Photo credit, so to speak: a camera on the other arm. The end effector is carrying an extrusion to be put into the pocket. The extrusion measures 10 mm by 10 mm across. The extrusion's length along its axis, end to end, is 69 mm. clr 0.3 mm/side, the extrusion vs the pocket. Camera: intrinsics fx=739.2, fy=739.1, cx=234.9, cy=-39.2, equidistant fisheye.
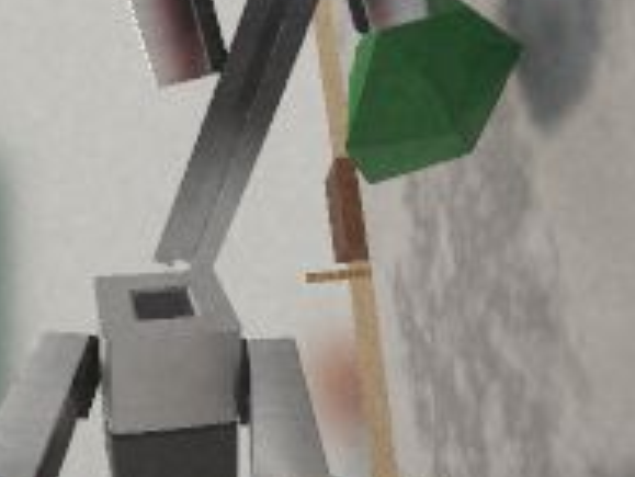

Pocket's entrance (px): (163, 302)
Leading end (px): (184, 254)
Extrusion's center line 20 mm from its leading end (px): (220, 161)
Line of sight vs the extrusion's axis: 56°
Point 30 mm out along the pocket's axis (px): (161, 151)
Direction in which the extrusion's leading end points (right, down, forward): [-0.32, 0.93, 0.19]
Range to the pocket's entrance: 14.0 cm
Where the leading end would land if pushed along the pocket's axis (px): (185, 307)
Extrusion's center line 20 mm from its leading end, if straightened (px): (184, 149)
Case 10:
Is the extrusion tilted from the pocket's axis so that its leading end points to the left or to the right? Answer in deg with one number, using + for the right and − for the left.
-17
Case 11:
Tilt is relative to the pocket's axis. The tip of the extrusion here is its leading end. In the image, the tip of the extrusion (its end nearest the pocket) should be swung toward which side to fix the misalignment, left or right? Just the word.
right
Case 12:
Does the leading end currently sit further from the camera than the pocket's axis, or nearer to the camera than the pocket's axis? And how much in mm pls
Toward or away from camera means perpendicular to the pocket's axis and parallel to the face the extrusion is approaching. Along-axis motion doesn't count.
2.0 mm nearer
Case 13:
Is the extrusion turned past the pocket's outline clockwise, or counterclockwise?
clockwise
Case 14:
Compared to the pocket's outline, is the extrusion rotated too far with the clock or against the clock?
with
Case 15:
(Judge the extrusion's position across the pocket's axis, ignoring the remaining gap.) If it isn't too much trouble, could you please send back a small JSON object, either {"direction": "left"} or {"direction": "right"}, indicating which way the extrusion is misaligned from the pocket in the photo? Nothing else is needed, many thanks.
{"direction": "right"}
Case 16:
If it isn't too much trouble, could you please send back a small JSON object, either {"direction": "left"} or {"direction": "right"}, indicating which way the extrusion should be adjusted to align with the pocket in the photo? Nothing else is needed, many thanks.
{"direction": "left"}
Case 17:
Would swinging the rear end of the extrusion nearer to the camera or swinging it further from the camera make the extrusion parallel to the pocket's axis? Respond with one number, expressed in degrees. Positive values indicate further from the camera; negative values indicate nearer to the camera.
9
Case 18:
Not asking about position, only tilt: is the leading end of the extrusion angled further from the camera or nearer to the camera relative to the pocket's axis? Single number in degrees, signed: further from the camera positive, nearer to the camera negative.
9
